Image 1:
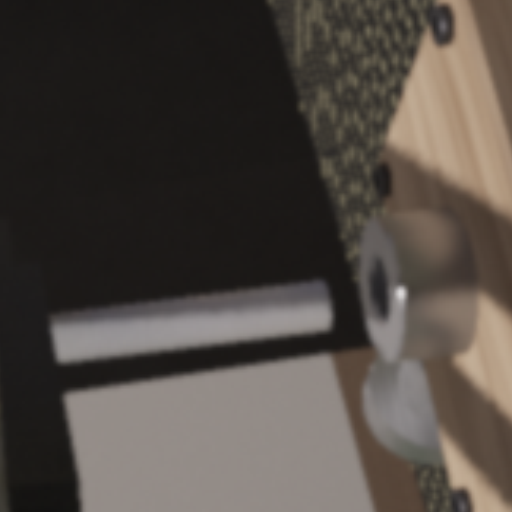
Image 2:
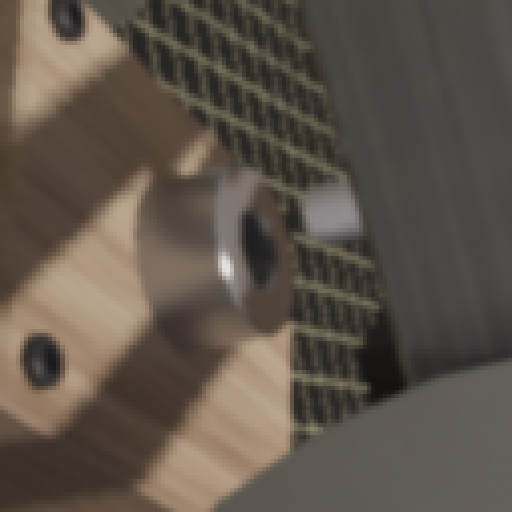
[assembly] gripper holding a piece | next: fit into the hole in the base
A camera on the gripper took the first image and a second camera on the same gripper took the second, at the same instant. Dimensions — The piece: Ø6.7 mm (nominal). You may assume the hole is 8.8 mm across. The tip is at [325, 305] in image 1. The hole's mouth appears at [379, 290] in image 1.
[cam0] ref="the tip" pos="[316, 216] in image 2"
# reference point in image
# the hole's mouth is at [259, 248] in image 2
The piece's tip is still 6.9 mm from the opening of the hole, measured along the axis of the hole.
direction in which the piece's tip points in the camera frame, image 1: [0.99, -0.12, -0.08]
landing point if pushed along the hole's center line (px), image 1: [376, 299]
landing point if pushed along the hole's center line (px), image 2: [258, 229]
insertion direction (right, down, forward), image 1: [0.99, -0.12, -0.08]
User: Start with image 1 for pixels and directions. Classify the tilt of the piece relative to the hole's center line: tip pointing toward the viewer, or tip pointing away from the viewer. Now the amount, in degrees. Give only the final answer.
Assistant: 0°
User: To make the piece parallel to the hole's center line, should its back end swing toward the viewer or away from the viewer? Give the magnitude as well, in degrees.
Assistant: 0°
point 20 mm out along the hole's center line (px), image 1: [230, 309]
